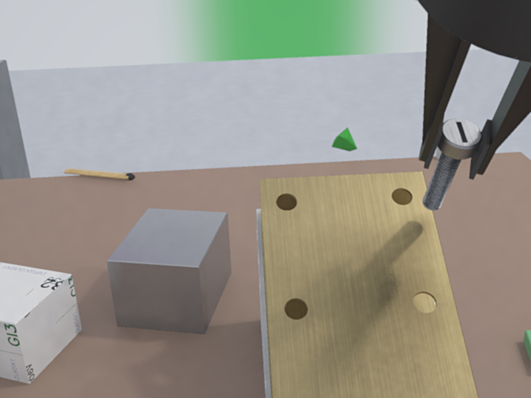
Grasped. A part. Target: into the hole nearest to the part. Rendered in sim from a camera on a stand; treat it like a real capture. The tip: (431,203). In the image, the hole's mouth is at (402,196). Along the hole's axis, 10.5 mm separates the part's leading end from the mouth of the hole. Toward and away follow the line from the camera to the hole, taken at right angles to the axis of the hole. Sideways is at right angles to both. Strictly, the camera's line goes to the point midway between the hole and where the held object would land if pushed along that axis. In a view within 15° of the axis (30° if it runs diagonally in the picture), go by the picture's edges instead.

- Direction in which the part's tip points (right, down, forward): [-0.05, 0.61, 0.79]
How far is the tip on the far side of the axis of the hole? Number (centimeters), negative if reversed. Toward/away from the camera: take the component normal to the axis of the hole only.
-0.63
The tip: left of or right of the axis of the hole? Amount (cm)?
1.55 cm right
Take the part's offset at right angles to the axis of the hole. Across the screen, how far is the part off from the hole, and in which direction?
15.5 mm to the right
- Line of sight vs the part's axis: 41°
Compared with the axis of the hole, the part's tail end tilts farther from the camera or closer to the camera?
Farther
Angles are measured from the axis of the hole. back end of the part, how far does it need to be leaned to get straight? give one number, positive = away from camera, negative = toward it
-4°
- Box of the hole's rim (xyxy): [391, 188, 412, 205]
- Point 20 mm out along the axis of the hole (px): (408,174)
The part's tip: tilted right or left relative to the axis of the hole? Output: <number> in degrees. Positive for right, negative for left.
-2
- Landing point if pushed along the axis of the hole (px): (427,214)
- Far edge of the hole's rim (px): (404,188)
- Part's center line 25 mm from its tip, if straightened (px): (442,174)
